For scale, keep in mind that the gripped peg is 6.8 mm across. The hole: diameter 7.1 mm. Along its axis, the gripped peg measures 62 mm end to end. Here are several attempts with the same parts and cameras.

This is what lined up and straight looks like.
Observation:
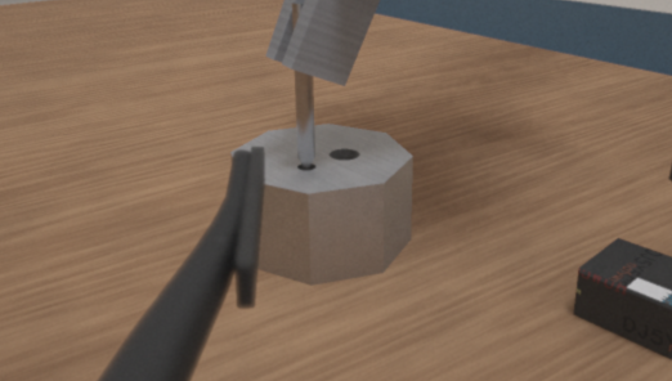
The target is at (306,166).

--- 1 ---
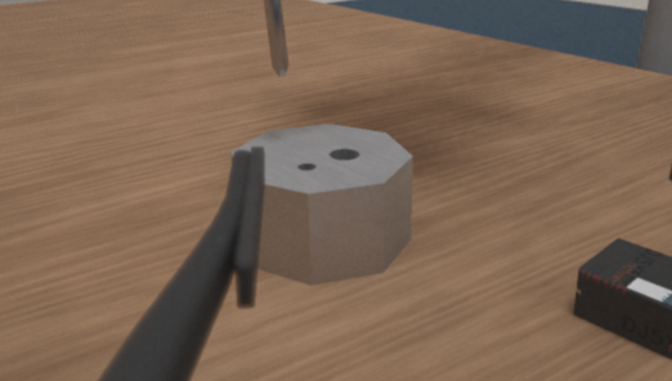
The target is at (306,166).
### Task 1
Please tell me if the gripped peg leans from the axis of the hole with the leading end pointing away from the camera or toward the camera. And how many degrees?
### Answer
5.3° toward
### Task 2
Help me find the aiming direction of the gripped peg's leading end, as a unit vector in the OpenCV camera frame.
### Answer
[0.12, 0.97, 0.22]

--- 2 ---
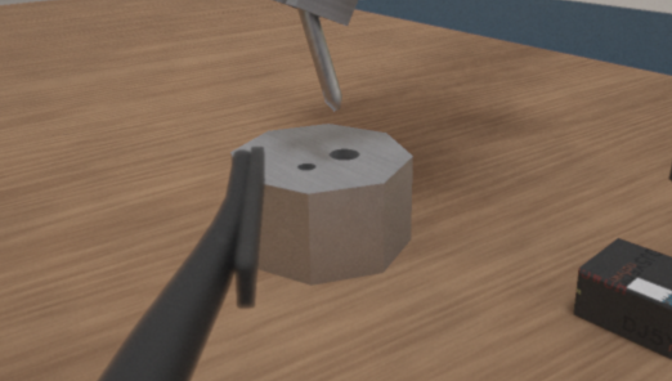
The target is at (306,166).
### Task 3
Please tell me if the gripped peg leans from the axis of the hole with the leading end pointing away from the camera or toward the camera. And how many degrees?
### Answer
16.5° toward
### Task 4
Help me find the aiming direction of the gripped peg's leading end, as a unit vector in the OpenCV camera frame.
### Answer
[0.29, 0.96, 0.02]

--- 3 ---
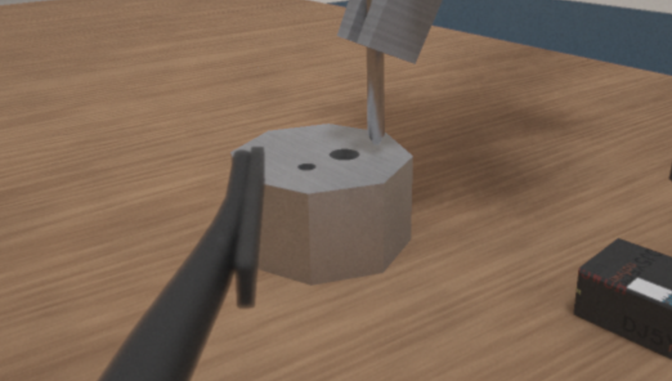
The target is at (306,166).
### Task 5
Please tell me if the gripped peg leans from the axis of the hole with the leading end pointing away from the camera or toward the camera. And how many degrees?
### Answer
3.3° toward
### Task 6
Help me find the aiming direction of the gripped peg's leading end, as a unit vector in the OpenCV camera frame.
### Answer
[0.04, 0.97, 0.26]

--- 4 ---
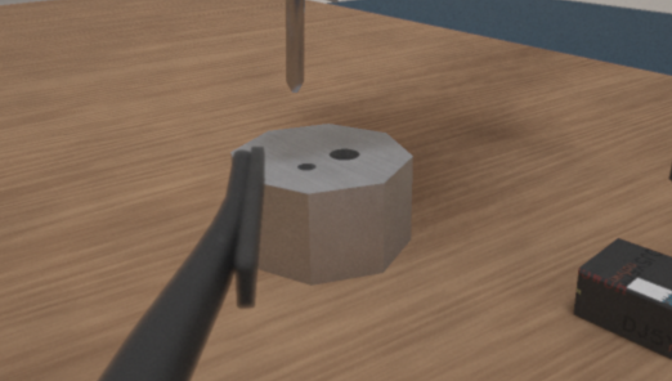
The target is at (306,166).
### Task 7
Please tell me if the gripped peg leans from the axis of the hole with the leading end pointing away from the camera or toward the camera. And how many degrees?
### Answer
0.8° toward
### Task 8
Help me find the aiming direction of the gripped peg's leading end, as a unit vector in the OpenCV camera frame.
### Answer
[0.00, 0.95, 0.30]

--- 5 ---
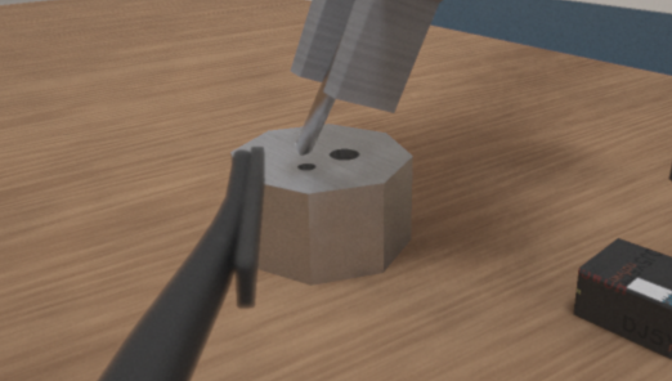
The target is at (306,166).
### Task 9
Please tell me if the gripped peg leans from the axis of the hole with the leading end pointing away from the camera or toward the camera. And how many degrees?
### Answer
30.1° away
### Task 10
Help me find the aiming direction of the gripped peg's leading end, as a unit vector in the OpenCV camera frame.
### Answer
[-0.26, 0.65, 0.72]

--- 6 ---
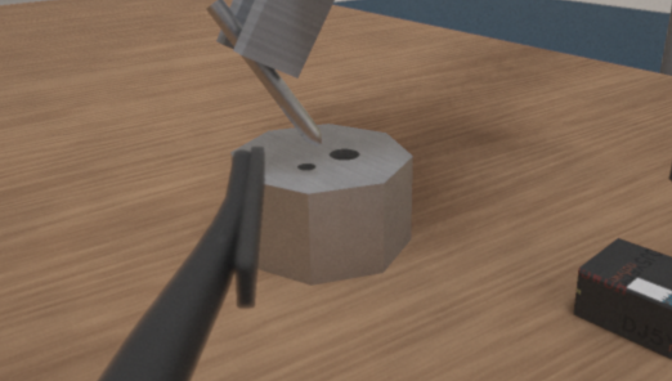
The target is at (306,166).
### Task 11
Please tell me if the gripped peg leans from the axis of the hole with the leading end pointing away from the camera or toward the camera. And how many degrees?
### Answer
4.0° toward
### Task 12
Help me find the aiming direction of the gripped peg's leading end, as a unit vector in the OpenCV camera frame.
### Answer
[0.59, 0.79, 0.19]

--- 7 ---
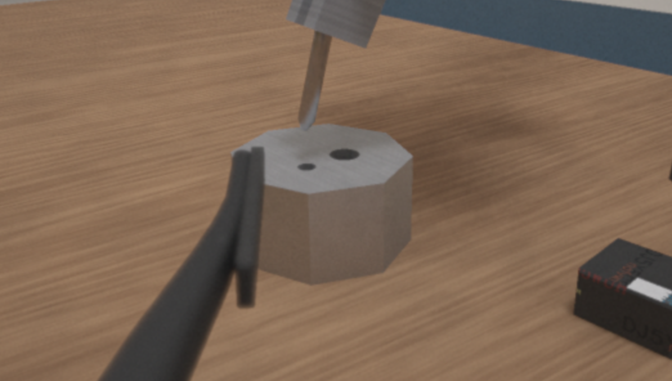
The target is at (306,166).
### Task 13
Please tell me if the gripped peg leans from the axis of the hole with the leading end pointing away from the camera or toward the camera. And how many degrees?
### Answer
2.7° toward
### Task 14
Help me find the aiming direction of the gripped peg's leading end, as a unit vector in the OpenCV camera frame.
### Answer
[-0.18, 0.95, 0.26]
